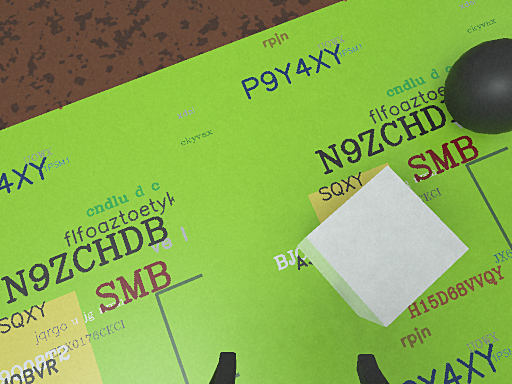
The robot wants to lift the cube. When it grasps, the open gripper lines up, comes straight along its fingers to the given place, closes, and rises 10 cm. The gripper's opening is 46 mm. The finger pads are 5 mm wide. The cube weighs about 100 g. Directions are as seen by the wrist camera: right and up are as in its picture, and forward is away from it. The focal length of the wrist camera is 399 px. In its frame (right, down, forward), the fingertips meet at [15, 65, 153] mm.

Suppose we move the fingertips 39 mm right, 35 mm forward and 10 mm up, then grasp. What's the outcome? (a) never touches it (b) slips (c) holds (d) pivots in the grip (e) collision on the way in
b

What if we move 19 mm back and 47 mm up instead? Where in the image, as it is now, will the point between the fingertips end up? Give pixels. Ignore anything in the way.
[302, 243]

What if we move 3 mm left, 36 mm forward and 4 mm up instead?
[282, 319]

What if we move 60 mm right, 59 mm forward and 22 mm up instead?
[399, 271]

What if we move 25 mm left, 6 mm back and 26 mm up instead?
[231, 298]

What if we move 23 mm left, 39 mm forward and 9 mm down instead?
[239, 345]

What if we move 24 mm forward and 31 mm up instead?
[290, 268]
